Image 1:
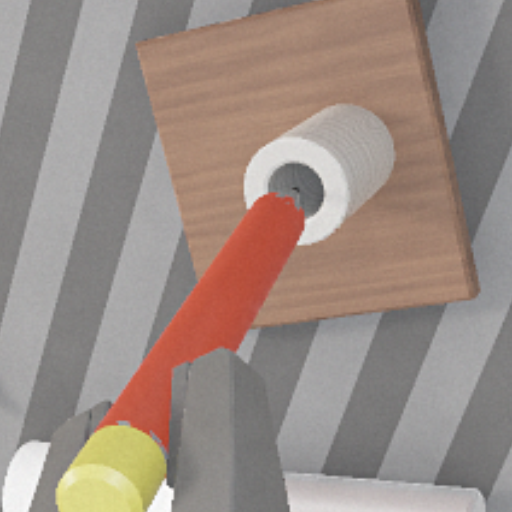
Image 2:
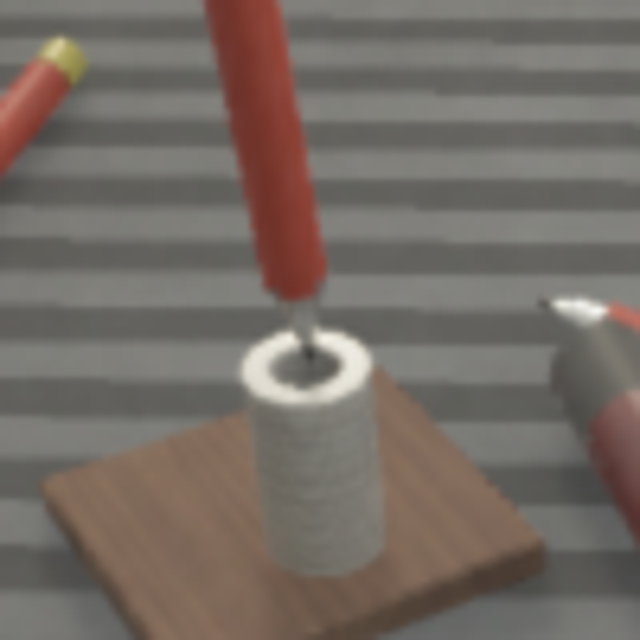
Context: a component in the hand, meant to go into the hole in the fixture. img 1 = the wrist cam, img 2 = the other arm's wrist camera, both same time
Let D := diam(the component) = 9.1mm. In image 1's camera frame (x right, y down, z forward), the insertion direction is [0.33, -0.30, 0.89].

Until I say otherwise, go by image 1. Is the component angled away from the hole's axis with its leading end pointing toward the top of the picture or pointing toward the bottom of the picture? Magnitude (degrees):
4.2 degrees up

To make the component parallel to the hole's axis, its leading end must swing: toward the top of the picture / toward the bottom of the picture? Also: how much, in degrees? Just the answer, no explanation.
4.2 degrees down

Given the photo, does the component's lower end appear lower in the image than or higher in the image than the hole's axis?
Higher

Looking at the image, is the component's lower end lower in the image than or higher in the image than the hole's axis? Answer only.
Higher

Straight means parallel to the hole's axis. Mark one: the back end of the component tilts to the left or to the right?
right

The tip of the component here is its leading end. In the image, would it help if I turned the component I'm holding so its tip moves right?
Yes
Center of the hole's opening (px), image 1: (294, 192)
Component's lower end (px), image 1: (295, 189)
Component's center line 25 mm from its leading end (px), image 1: (263, 241)
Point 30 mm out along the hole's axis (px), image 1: (232, 240)
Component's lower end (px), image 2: (311, 360)
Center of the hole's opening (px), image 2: (305, 366)
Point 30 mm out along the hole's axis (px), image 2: (283, 181)
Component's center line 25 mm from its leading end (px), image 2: (284, 222)
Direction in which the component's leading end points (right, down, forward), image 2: [0.04, 0.62, 0.79]
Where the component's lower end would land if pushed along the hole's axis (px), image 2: (311, 367)
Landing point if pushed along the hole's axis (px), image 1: (297, 188)

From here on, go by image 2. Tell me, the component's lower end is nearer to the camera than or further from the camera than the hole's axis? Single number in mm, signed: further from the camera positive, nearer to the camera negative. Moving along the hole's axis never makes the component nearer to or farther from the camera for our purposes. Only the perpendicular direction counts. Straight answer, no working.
-0.4
